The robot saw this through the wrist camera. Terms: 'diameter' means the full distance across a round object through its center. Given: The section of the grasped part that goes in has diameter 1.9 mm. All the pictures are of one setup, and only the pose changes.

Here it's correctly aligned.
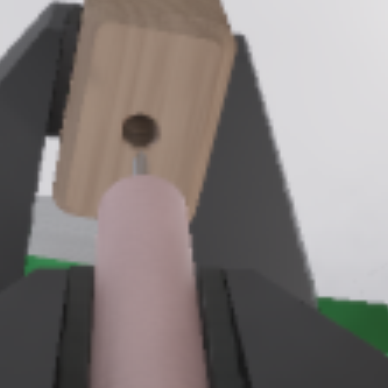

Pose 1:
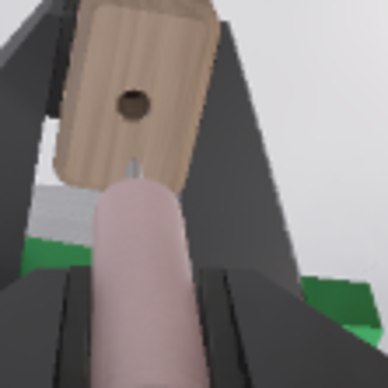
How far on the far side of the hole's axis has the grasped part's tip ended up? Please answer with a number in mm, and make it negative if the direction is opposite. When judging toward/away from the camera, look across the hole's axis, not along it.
0.3
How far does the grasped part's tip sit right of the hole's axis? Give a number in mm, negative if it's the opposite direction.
-0.5
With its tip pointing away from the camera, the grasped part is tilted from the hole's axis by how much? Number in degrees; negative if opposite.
0
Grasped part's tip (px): (133, 158)
